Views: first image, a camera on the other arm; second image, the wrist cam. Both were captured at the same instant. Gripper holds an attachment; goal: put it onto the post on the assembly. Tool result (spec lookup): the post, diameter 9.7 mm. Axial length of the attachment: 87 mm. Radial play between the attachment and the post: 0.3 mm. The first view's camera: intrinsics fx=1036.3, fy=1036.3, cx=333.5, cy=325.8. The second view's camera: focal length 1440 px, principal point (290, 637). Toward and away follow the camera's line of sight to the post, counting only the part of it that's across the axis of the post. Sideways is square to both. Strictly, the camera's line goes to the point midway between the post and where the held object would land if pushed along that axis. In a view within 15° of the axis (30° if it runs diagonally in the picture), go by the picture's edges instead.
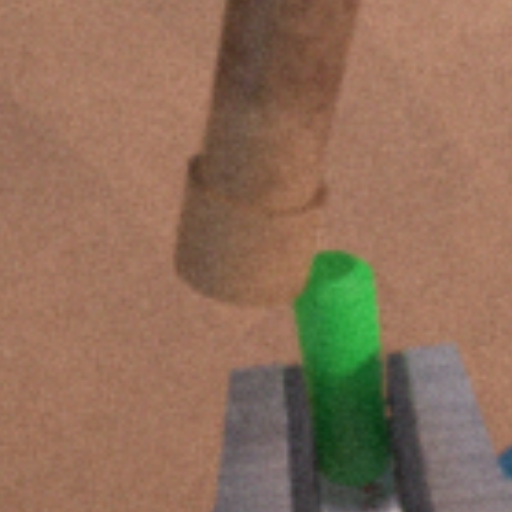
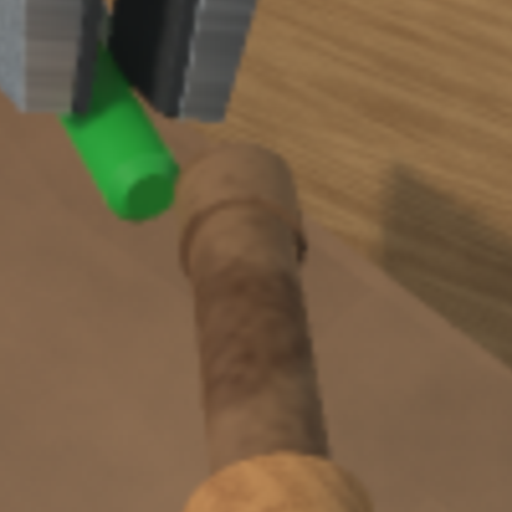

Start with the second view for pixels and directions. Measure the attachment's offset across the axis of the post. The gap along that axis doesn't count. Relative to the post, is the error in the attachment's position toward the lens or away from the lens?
Away from the lens
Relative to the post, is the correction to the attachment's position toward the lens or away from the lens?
Toward the lens
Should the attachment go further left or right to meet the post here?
left
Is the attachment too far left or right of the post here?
right
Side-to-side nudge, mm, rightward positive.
-8.9 mm
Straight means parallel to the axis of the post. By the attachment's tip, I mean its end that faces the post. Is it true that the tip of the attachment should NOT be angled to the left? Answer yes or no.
no
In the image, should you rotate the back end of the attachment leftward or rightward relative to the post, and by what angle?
Rightward, 15°
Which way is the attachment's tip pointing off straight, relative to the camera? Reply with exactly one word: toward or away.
away
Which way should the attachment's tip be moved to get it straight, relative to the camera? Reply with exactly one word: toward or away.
toward
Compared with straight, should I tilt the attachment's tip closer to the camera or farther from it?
Closer to the camera.
